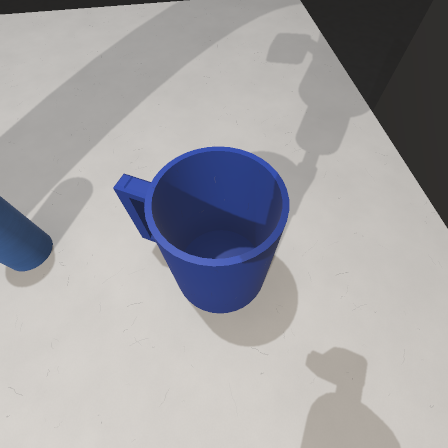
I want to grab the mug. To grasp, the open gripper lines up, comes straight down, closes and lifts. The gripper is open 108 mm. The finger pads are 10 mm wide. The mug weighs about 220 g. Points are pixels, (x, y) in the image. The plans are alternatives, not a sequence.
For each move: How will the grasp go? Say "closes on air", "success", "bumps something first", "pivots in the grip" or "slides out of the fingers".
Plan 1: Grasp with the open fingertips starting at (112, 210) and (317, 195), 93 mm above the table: success
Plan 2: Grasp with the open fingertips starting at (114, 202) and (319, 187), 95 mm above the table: success
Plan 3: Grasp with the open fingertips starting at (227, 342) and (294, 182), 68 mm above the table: slides out of the fingers
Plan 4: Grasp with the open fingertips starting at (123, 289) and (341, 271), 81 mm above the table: slides out of the fingers
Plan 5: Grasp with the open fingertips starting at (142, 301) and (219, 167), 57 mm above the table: success
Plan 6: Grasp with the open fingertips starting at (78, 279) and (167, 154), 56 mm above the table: success
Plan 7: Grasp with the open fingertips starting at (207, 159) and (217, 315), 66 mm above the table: success
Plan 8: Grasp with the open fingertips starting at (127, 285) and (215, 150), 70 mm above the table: success
